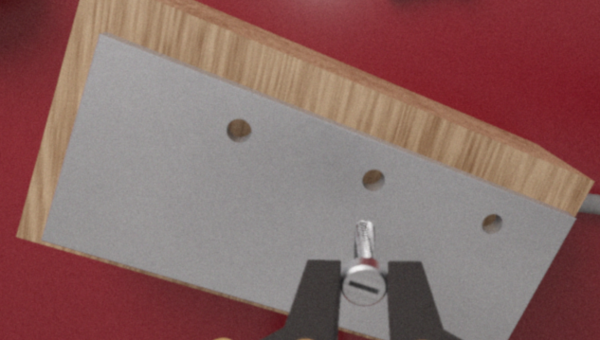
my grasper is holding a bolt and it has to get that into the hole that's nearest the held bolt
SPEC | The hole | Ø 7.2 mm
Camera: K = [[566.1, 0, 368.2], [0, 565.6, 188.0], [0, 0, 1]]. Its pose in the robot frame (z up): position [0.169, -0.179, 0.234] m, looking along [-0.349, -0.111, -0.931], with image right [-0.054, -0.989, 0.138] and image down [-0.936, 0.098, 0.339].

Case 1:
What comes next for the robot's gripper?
Tilt the bolt's rear end 8 degrees to the right, pivoting on its tip. Move the bolt 7.7 mm to the right and 7.9 mm nearer to the camera. Then guide it straight in.
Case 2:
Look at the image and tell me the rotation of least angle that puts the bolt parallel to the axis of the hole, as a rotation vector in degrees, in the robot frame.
[8, 2, 0]
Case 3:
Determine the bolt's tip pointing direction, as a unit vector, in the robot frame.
[0.04, -0.14, -0.99]
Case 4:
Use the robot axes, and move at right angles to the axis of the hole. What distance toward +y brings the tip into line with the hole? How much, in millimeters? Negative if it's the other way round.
-5.2
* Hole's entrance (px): [373, 180]
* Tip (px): [364, 228]
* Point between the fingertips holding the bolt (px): [364, 277]
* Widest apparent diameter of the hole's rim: 23 px
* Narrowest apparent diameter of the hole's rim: 21 px
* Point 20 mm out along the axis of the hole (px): [384, 204]
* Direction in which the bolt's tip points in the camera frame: [0.00, -0.38, 0.92]
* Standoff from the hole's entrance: 13.7 mm
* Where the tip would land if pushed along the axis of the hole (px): [359, 211]
